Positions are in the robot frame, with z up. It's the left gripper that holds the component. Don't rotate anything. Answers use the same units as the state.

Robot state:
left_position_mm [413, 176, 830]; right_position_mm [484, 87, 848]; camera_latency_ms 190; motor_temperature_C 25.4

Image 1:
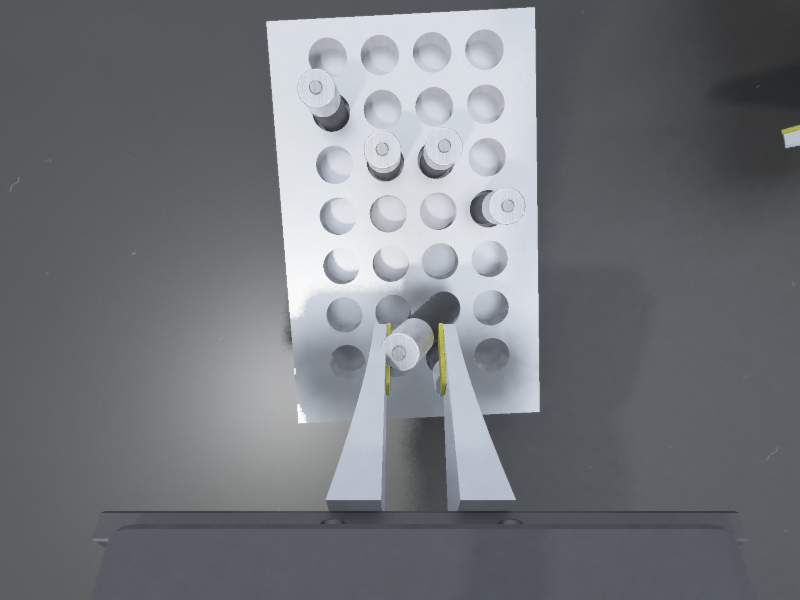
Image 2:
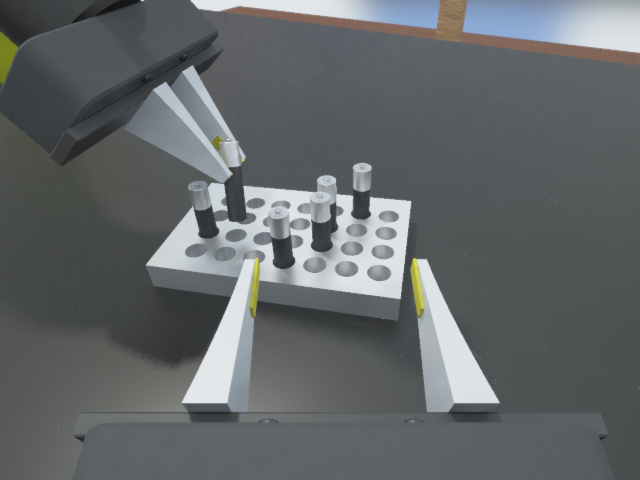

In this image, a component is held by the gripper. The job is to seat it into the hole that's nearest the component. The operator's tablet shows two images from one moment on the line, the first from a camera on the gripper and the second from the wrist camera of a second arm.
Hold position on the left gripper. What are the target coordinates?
[413, 176, 830]
